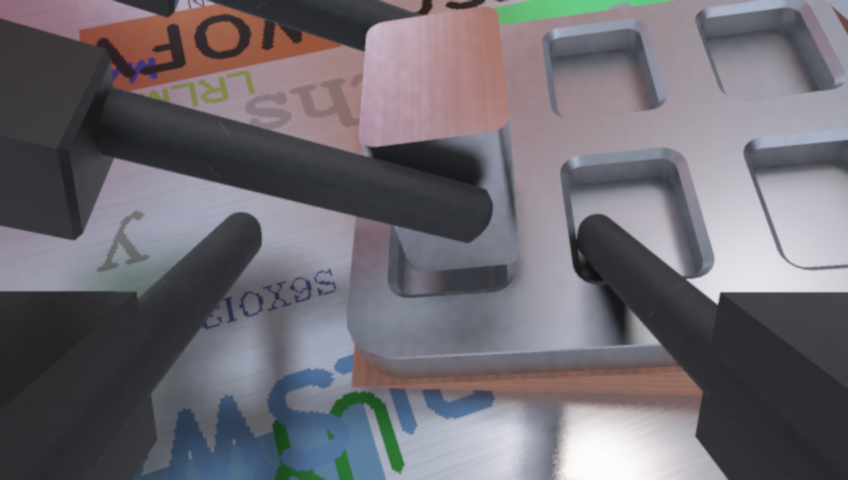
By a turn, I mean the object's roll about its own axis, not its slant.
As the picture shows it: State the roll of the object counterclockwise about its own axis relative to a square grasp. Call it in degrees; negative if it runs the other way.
2
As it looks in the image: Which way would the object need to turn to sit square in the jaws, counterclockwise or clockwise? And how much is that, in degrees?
Clockwise, 2 degrees
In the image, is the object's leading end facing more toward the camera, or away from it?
Away
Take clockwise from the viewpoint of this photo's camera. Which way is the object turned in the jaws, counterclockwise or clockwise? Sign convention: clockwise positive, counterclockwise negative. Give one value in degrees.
-2
